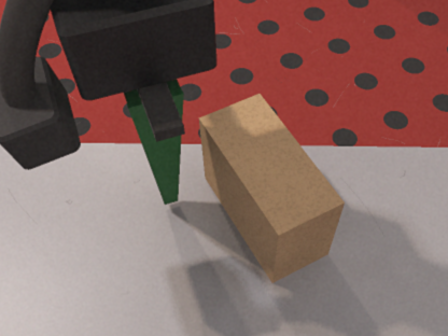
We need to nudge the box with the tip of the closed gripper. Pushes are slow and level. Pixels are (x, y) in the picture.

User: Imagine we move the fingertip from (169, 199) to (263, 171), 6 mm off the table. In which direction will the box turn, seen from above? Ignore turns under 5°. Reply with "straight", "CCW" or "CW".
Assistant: CW

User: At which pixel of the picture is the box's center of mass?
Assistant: (266, 188)

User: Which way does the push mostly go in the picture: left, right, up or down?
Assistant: right
